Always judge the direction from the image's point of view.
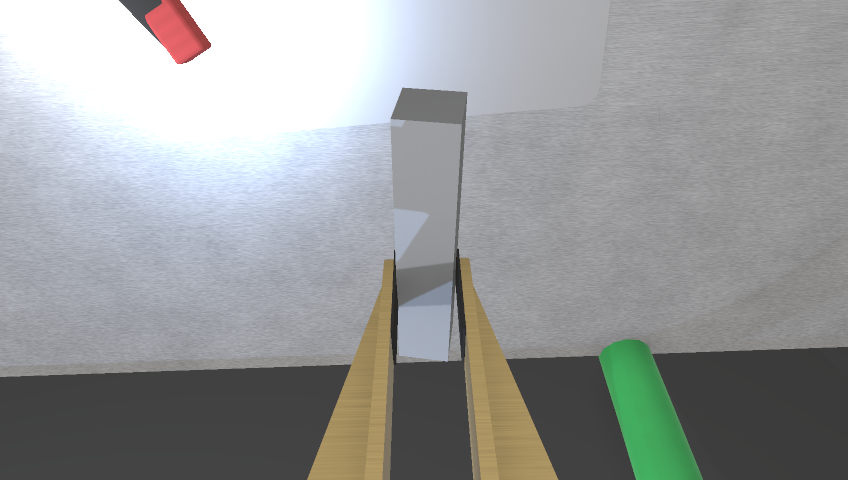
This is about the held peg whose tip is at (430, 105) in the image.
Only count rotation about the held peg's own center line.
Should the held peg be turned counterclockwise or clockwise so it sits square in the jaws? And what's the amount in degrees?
counterclockwise, 9°

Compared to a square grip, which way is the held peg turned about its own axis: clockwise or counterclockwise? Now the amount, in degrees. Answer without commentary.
clockwise, 9°

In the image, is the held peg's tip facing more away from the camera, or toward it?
toward
